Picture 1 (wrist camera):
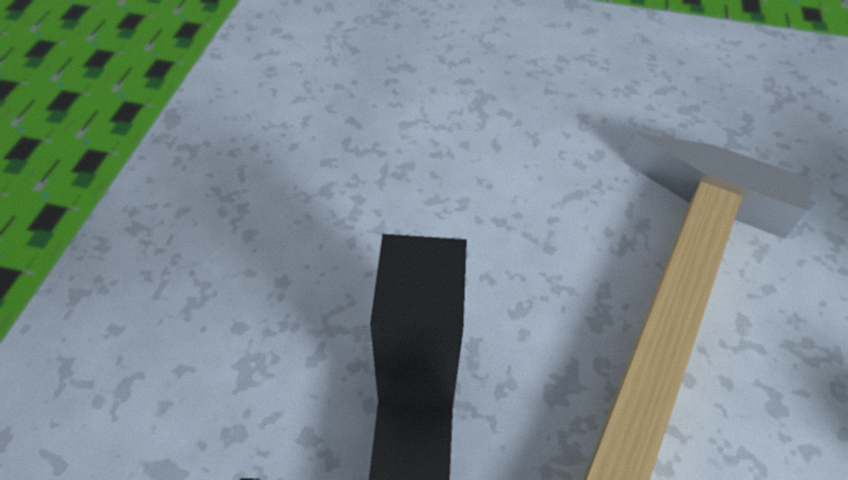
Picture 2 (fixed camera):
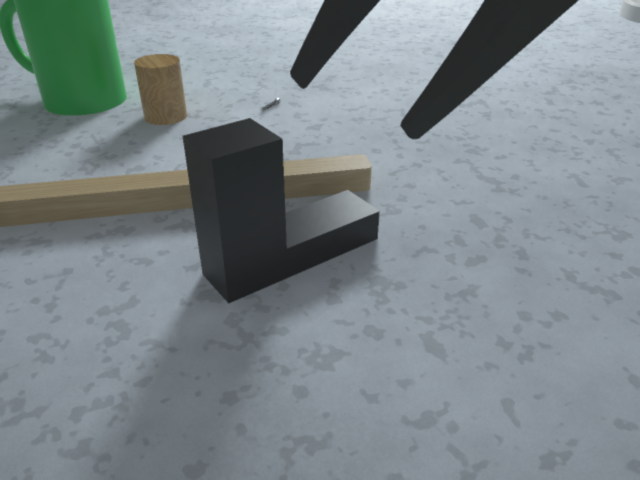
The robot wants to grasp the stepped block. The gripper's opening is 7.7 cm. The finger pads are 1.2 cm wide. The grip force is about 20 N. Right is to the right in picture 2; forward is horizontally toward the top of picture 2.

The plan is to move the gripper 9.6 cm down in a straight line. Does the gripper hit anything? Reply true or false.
true
